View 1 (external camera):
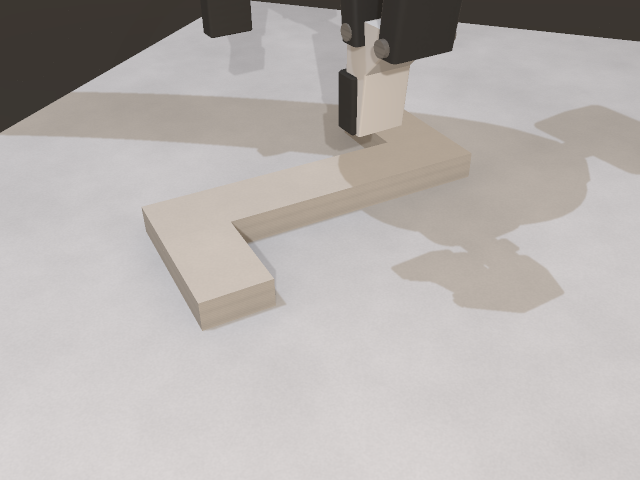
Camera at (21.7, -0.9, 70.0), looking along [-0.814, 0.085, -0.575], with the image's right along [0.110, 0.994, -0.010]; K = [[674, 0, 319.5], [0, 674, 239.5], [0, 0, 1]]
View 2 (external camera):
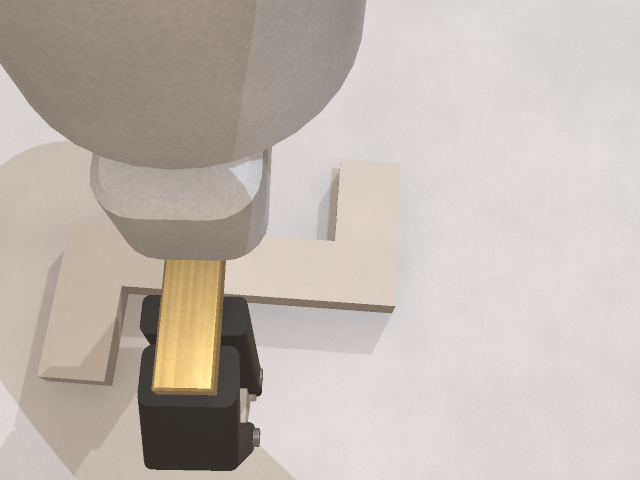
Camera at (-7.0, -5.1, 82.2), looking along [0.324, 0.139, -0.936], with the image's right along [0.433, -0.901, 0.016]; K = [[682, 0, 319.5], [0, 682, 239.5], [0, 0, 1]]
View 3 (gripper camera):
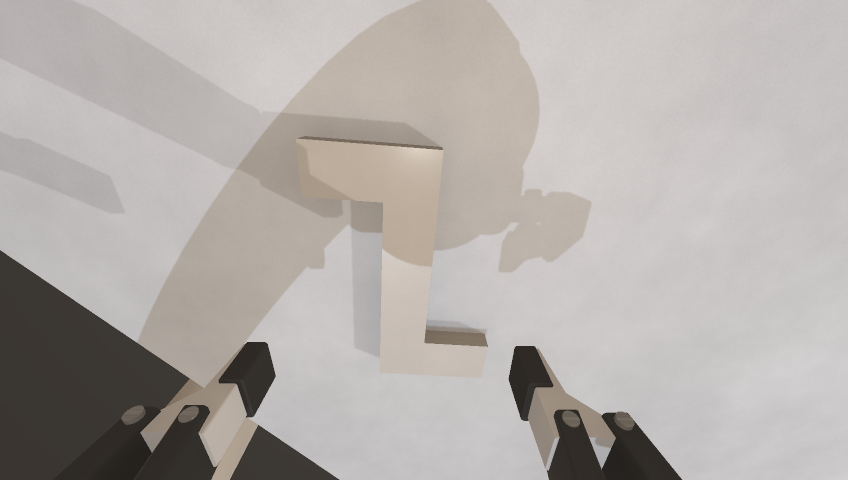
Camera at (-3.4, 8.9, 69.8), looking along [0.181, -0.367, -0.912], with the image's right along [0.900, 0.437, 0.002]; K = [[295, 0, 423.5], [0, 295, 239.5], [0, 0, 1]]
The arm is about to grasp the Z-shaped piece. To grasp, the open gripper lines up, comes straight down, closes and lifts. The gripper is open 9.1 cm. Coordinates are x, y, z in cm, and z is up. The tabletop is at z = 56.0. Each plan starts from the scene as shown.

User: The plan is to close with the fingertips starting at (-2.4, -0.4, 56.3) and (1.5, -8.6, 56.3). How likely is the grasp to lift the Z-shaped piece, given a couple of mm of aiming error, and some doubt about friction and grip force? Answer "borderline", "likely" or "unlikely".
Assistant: unlikely

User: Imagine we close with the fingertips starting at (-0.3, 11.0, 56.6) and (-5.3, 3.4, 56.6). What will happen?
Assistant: A finger hits the Z-shaped piece on the way in.

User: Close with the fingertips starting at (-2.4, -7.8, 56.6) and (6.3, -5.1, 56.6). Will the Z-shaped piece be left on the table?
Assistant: Yes.

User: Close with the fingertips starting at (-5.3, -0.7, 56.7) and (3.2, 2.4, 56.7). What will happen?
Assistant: It's held firmly, and lifts cleanly.

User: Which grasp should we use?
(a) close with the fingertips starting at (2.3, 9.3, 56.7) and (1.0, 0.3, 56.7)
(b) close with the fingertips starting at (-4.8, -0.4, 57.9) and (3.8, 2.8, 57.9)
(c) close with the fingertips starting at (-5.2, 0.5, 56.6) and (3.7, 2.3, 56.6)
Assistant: (c)

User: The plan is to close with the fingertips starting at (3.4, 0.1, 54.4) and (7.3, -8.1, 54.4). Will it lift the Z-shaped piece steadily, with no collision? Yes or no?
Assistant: No

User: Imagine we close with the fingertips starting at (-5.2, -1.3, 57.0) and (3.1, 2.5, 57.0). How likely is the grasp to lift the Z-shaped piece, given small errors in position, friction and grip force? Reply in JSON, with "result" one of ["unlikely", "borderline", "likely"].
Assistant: {"result": "borderline"}
